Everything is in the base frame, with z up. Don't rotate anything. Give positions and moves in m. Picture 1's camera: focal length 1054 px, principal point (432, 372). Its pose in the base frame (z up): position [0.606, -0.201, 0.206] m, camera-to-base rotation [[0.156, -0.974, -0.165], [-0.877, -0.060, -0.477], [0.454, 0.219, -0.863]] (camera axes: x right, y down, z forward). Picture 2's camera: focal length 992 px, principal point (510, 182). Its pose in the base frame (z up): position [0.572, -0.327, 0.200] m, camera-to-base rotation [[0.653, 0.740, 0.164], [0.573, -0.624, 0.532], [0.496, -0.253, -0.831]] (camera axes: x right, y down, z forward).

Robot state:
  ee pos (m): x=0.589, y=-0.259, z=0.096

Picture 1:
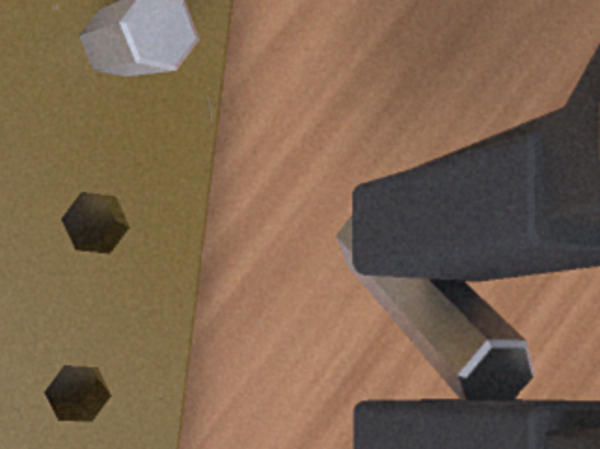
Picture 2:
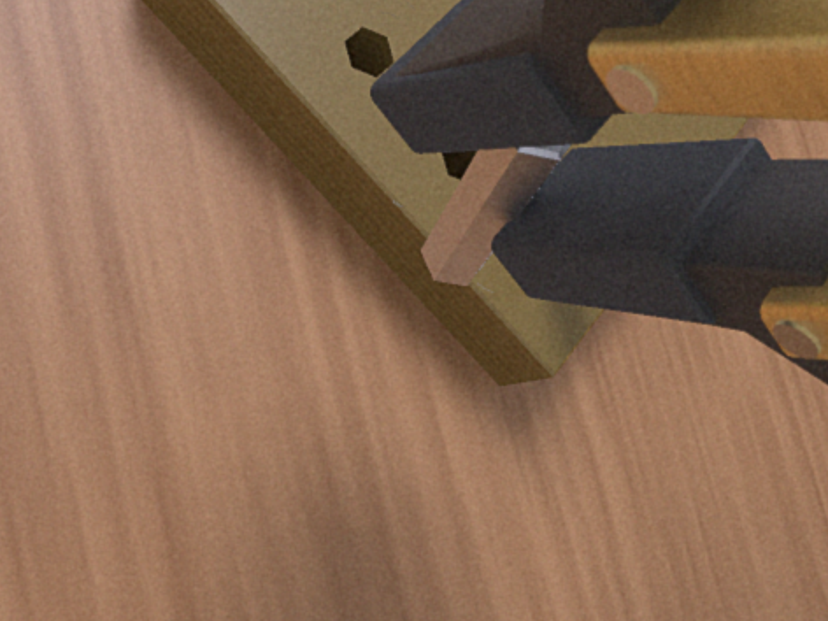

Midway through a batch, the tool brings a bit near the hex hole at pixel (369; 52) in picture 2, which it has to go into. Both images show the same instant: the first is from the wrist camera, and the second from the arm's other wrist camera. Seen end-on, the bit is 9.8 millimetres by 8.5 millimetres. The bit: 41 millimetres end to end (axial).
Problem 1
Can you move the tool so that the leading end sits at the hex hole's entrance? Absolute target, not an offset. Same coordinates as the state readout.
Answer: x=0.558, y=-0.228, z=0.067
